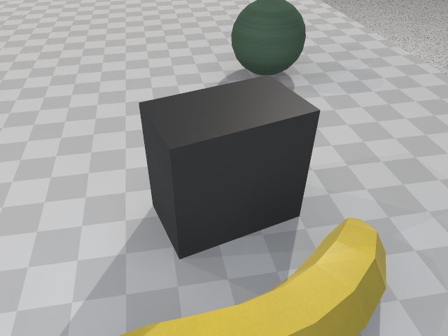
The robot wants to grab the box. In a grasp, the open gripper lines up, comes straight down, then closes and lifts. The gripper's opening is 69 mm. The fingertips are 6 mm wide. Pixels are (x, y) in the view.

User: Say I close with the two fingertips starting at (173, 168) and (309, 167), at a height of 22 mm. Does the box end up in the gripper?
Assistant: No.
